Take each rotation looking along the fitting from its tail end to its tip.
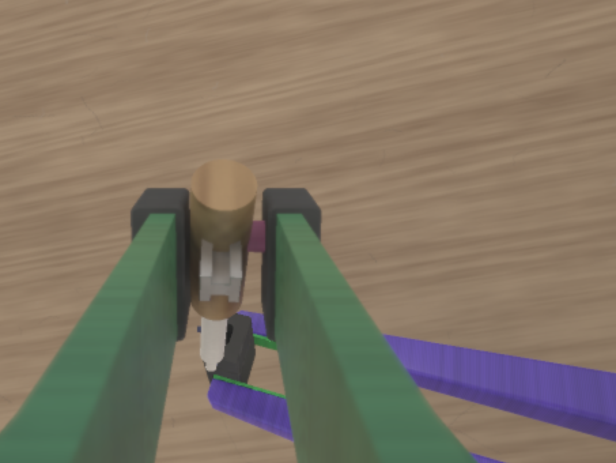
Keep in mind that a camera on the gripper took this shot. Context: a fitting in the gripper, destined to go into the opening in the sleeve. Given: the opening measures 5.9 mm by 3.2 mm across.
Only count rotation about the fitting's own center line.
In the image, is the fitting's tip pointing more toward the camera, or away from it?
Away
